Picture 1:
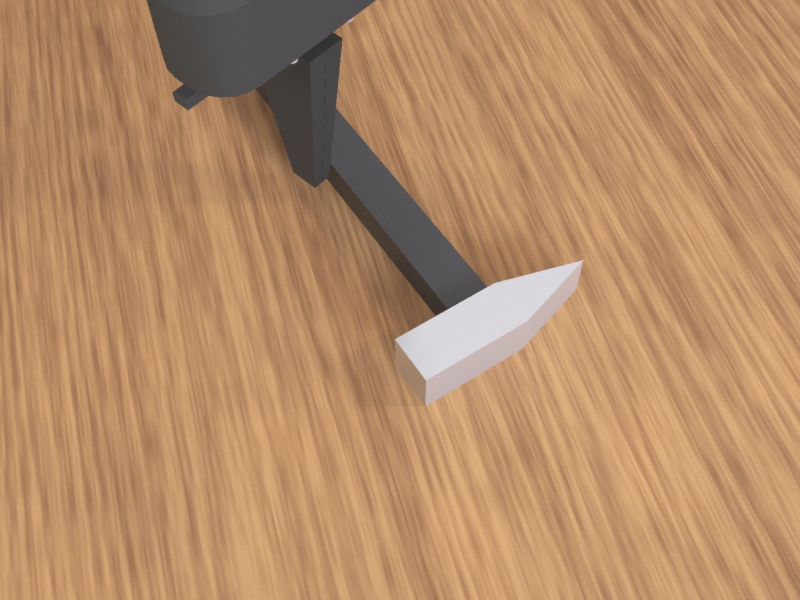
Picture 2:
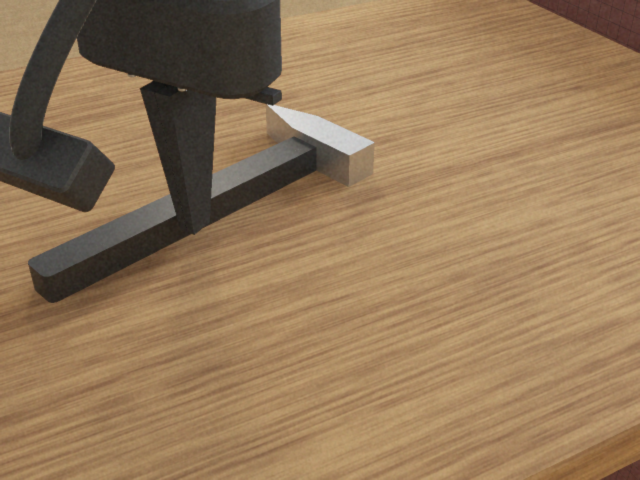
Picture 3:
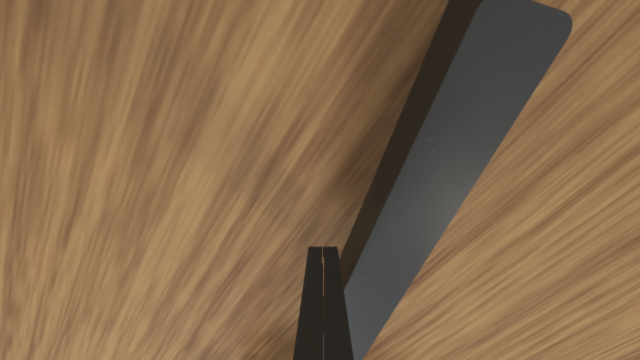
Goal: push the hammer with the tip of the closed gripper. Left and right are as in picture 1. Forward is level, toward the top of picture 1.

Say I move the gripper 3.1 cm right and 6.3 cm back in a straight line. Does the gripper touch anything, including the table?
No
